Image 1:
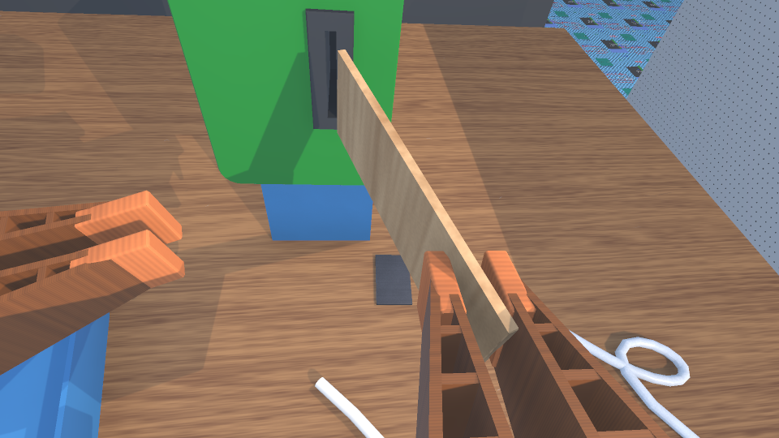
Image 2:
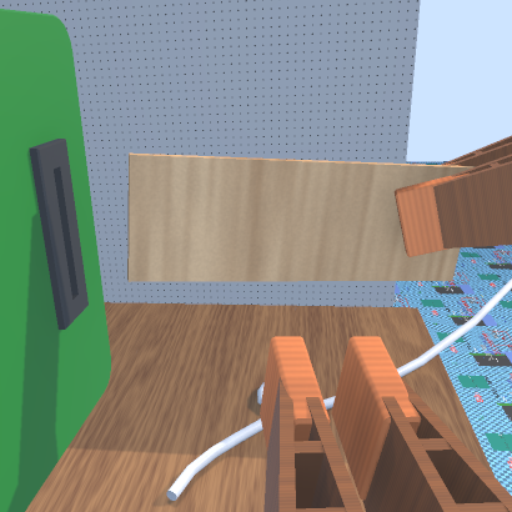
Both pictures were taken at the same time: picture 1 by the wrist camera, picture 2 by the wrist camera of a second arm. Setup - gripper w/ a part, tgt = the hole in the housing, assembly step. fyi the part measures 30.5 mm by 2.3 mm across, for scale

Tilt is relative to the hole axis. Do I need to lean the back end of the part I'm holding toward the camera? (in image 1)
Yes.
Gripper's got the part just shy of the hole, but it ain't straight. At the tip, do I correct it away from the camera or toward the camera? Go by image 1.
Away
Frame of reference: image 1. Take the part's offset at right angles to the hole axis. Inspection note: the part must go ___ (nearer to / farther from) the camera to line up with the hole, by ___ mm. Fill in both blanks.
Farther from, 3 mm
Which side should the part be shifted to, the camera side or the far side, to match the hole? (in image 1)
The far side, 3 mm.
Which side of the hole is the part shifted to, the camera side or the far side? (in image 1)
The camera side, 3 mm.
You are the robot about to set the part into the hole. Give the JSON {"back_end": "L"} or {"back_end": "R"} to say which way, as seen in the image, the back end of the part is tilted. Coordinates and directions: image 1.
{"back_end": "R"}
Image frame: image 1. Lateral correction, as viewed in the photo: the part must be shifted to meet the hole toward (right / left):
Left
